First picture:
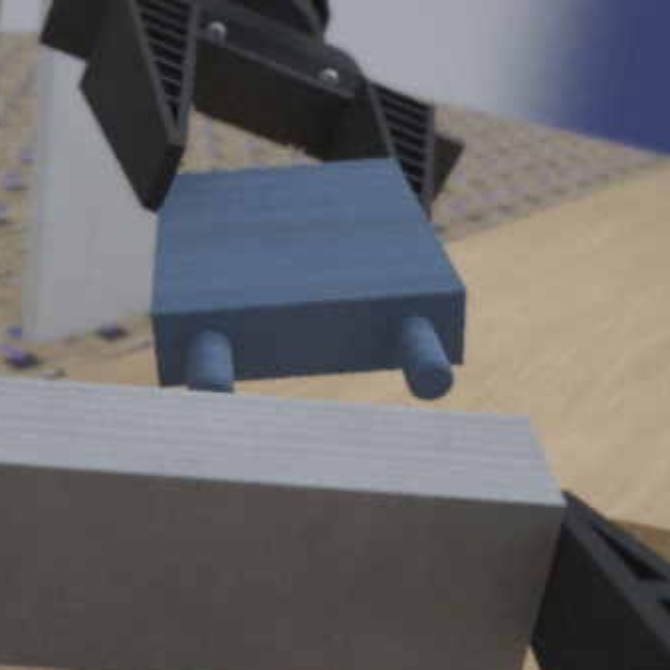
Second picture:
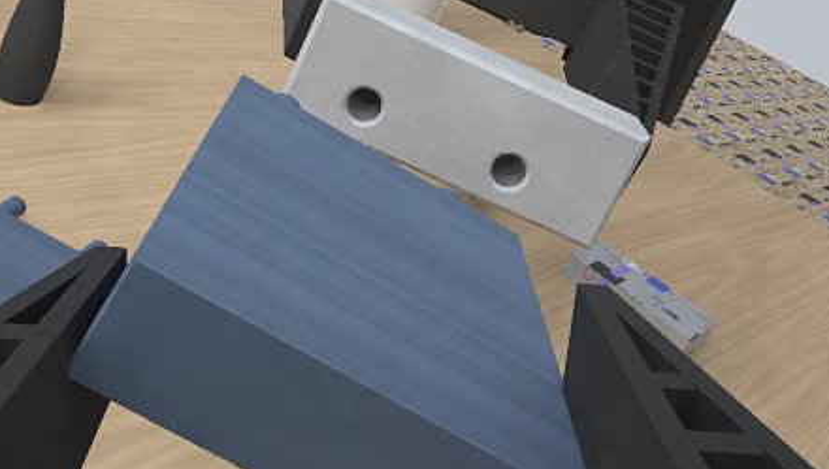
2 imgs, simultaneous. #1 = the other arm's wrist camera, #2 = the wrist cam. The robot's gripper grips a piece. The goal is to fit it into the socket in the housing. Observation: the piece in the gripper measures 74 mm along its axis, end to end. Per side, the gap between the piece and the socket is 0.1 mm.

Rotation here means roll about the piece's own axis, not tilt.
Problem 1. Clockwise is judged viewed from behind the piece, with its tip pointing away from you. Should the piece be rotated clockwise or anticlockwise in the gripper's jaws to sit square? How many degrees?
26.7° anticlockwise
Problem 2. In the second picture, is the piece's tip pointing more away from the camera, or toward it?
away
